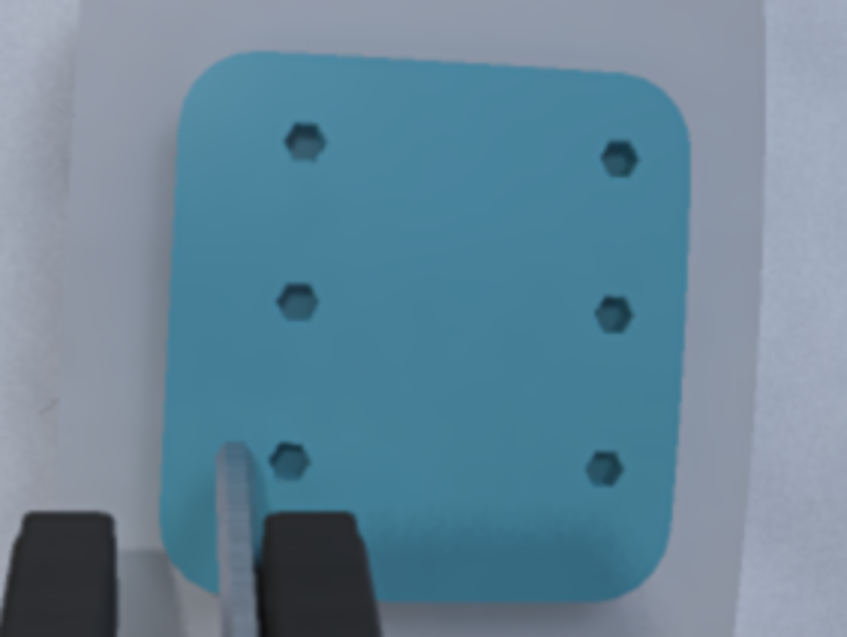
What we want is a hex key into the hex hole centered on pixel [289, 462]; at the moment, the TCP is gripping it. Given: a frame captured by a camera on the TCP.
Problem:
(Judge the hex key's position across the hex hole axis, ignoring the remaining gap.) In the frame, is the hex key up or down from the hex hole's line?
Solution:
It's up from the line in the frame.
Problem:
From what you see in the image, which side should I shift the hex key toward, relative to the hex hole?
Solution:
The right
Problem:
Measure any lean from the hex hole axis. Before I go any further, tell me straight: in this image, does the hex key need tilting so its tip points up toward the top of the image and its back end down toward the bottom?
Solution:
No
